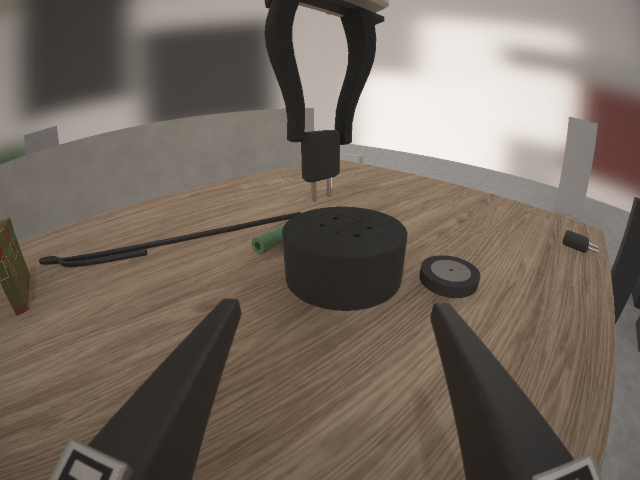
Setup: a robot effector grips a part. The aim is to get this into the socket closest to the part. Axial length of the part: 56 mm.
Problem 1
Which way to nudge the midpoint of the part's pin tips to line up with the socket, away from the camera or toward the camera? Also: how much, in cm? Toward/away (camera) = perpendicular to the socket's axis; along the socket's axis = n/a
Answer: Can't tell exactly from this view: probably between 1.00 cm toward and 0.00 cm. A closer look or another angle would help.

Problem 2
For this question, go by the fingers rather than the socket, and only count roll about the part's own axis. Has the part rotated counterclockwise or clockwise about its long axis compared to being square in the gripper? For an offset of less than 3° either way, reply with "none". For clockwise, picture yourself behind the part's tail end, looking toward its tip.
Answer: Counterclockwise
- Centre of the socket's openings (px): [329, 221]
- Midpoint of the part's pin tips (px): [321, 198]
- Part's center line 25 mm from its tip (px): [321, 169]
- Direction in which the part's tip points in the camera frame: [0.01, 0.90, 0.43]
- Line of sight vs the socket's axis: 68°
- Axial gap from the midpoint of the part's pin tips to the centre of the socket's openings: 2.01 cm
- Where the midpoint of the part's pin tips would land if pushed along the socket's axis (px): [321, 220]
